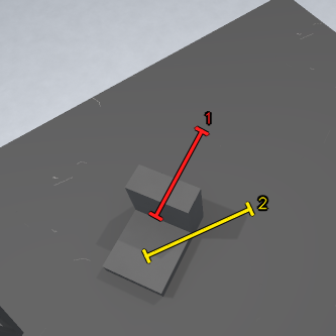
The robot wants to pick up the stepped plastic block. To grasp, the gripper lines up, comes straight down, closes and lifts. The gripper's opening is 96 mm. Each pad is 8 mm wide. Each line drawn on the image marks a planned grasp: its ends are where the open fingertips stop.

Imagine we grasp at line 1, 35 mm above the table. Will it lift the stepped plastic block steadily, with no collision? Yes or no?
Yes
